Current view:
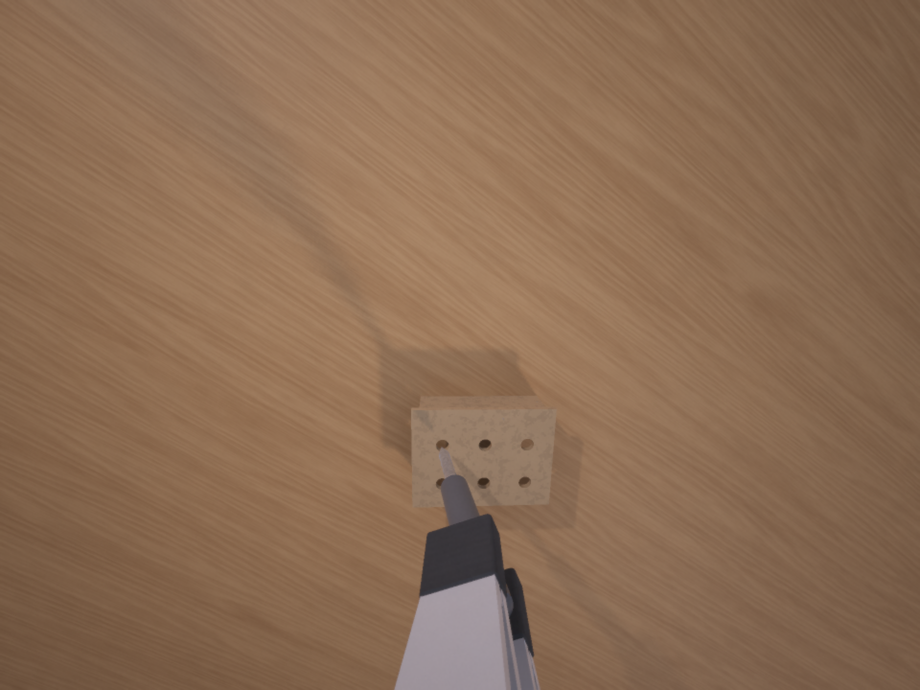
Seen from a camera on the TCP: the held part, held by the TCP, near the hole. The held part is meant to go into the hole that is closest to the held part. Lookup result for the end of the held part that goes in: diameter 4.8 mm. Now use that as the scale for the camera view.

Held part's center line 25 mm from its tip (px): (450, 474)
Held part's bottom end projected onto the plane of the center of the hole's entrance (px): (441, 442)
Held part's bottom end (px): (441, 447)
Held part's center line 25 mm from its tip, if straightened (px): (442, 478)

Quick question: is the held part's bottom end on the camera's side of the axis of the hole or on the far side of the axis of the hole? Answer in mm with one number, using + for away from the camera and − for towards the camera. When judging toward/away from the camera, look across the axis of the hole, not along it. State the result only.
-2.0

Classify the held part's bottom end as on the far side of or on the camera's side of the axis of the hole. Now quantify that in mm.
2.0 mm to the camera's side
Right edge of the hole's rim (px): (449, 445)

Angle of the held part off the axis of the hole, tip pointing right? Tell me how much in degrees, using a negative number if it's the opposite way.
-7
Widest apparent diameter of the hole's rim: 13 px
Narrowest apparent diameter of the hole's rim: 12 px
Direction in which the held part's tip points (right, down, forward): [-0.18, -0.16, 0.97]

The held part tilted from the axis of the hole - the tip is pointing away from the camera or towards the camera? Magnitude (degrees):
4 degrees away
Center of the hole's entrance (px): (442, 445)
